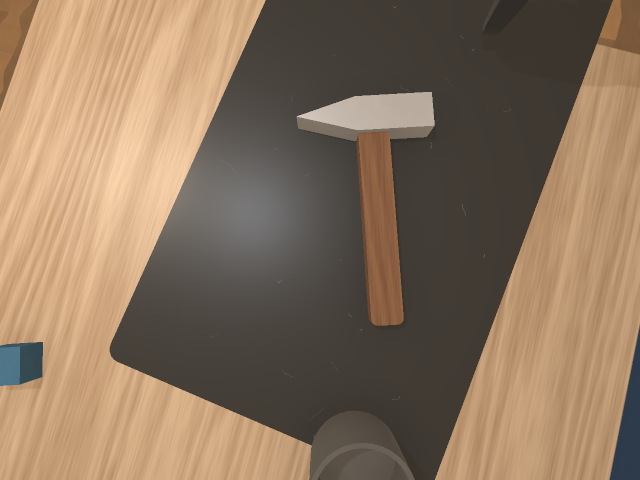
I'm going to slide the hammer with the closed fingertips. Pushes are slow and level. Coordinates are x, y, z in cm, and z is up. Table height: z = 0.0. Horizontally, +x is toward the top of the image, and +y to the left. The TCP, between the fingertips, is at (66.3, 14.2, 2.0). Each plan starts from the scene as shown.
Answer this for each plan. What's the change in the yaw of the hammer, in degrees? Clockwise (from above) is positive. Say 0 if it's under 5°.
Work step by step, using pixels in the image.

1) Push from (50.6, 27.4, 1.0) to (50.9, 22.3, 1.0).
Center of mass: (376, 127)
Path: (336, 213) to (395, 210)
Looking along the push, its line passes 7.2 cm right of the center of mass.
Pushing on the right turns it counterclockwise.
Answer: -24

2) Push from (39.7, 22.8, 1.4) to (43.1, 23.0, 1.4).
Center of mass: (376, 127)
Path: (393, 344) to (390, 303)
Looking along the push, its line passes 0.1 cm right of the center of mass.
That leaves almost no lever to turn it.
Answer: 0

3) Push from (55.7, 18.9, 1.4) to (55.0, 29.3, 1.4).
Center of mass: (376, 127)
Path: (436, 155) to (313, 162)
Looking along the push, its line passes 2.7 cm left of the center of mass.
Pushing on the left turns it clockwise.
Answer: 62

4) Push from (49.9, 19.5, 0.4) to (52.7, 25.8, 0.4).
Center of mass: (376, 127)
Path: (428, 223) to (354, 191)
Looking along the push, its line passes 5.7 cm left of the center of mass.
Pushing on the left turns it clockwise.
Answer: 29

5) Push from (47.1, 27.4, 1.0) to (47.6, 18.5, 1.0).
Center of mass: (376, 127)
Path: (336, 254) to (441, 248)
Looking along the push, its line passes 10.7 cm right of the center of mass.
Pushing on the right turns it counterclockwise.
Answer: -33

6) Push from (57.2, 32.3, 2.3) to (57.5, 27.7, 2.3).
Center of mass: (376, 127)
Path: (277, 133) to (333, 130)
Looking along the push, its line passes 0.3 cm right of the center of mass.
That leaves almost no lever to turn it.
Answer: 0

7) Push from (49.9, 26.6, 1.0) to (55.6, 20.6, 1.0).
Center of mass: (376, 127)
Path: (345, 222) to (415, 157)
Looking along the push, its line passes 4.1 cm right of the center of mass.
Pushing on the right turns it counterclockwise.
Answer: -53

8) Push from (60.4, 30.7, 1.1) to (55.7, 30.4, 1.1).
Center of mass: (376, 127)
Path: (297, 102) to (300, 155)
Looking along the push, its line passes 6.6 cm right of the center of mass.
Pushing on the right turns it counterclockwise.
Answer: -24
